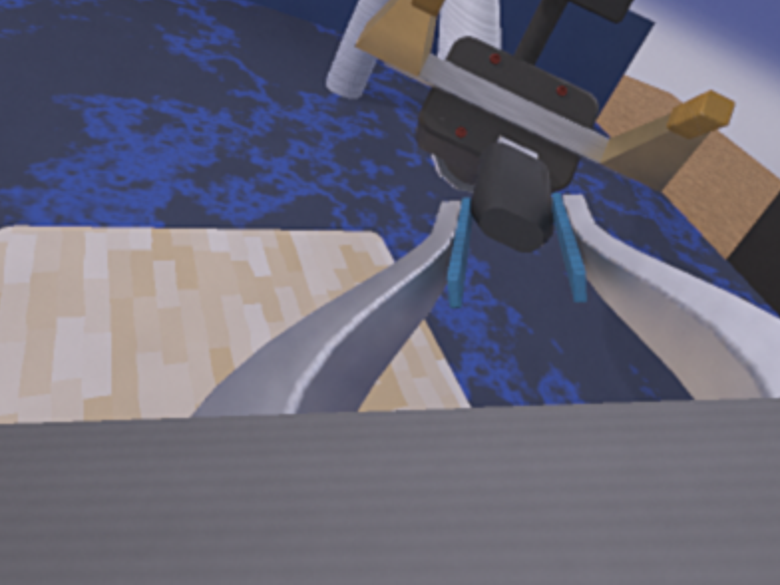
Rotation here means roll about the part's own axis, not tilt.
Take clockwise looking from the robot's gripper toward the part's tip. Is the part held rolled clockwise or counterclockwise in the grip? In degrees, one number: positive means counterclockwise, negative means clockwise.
-30
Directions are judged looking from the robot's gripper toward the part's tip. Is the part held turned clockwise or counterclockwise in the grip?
Clockwise
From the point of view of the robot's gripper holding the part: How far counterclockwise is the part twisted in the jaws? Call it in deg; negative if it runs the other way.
-30
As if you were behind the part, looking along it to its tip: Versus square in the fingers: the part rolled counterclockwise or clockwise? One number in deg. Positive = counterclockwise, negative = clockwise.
-30
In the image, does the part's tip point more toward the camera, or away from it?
Away
